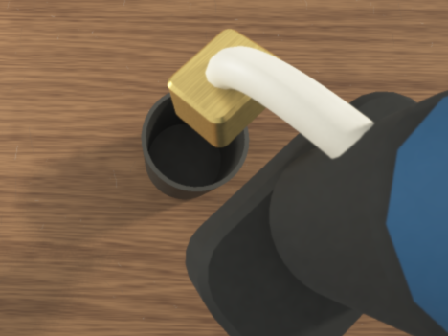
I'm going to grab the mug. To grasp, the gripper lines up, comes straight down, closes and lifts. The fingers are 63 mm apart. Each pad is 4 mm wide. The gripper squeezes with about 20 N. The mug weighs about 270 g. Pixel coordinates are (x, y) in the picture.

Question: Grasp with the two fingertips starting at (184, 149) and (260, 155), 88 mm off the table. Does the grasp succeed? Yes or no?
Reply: Yes
